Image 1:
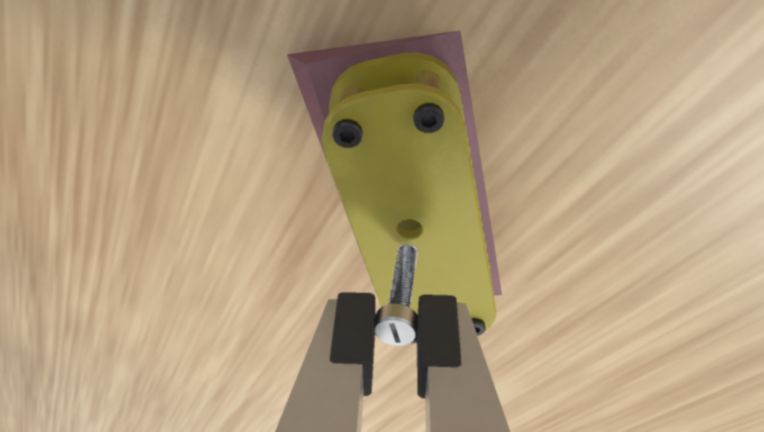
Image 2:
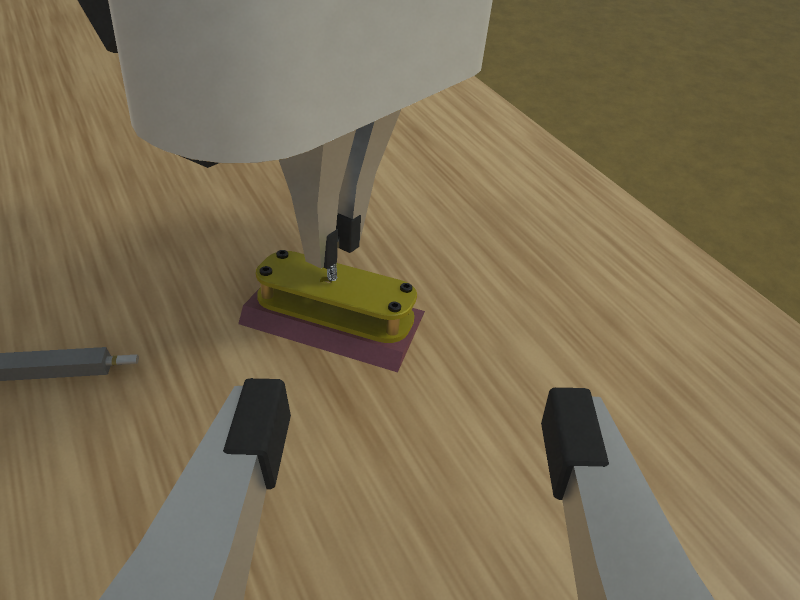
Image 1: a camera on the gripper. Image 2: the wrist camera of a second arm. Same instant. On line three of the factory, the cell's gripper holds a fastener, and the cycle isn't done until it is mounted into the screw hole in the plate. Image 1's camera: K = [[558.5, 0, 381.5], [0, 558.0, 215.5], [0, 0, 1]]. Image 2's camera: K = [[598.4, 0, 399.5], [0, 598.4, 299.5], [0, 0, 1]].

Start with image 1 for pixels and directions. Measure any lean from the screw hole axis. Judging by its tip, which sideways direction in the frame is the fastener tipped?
Right
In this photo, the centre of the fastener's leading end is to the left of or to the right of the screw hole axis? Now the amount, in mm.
0.3 mm left
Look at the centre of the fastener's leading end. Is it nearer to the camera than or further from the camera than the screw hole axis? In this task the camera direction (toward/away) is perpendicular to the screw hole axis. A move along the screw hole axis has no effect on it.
Further
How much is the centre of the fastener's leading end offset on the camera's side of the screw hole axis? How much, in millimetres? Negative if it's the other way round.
-3.4
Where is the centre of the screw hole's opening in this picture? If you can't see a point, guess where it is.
(409, 229)
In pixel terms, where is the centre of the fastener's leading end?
(407, 251)
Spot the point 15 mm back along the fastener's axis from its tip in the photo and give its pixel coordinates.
(398, 310)
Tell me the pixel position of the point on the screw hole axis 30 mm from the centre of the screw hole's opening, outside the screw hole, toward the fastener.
(409, 359)
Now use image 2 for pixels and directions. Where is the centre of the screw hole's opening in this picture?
(325, 280)
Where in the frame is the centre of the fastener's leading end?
(332, 278)
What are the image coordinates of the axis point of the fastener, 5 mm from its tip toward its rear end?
(331, 268)
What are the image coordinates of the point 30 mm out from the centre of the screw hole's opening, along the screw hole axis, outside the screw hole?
(326, 214)
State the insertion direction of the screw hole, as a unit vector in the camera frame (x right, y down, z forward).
[-0.08, 0.80, 0.60]
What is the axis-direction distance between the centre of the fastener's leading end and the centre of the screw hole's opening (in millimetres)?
2.5
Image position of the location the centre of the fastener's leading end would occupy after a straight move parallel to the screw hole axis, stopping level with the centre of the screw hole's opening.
(332, 283)
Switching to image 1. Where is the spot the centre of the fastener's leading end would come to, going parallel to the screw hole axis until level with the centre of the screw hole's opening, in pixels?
(407, 242)
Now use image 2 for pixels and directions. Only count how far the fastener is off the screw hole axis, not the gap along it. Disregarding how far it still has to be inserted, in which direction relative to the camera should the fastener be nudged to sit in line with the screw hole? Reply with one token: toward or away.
away
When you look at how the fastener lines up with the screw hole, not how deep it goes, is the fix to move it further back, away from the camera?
Yes
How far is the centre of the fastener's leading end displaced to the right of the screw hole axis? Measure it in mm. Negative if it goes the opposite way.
2.5
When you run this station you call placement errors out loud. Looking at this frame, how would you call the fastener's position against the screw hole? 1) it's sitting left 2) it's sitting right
2
